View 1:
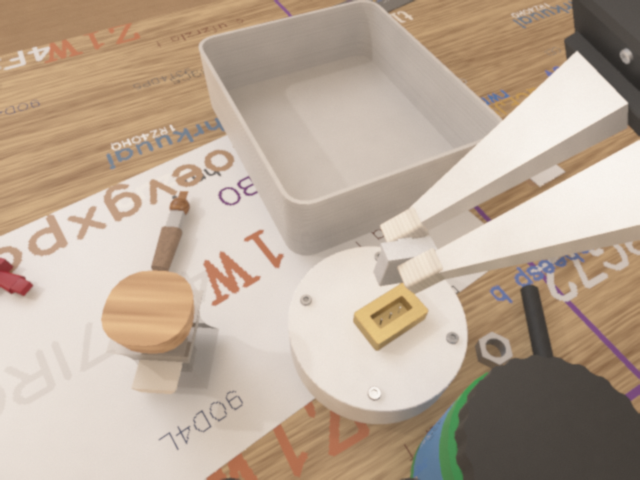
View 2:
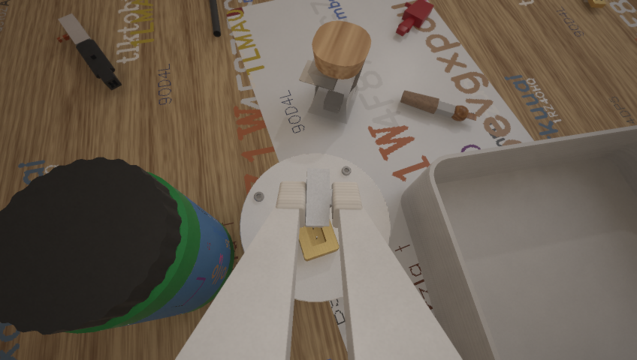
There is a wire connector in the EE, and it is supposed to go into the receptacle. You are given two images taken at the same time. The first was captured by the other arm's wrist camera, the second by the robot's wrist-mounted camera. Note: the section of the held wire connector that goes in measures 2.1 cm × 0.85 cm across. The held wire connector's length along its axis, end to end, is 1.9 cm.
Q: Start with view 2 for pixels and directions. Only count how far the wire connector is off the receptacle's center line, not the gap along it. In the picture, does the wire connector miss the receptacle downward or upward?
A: It misses upward in the picture.
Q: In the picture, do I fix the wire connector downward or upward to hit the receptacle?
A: Fix it downward in the picture.
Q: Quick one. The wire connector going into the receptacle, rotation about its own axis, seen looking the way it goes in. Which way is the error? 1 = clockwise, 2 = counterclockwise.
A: 1
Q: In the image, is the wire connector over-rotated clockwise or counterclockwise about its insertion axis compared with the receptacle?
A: clockwise
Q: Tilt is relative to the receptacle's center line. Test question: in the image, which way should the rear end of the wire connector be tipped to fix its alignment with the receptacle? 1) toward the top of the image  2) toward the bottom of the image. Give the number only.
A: 1
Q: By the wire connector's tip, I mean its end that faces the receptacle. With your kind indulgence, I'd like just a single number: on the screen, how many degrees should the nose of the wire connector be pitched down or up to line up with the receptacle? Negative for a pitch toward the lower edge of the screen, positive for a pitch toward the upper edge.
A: -8°
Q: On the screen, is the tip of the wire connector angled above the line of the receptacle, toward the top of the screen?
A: Yes
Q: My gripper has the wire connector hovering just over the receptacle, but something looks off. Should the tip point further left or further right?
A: Further right.
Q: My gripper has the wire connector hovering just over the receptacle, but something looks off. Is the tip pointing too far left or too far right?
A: Too far left.
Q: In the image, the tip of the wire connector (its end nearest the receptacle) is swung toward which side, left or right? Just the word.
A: left
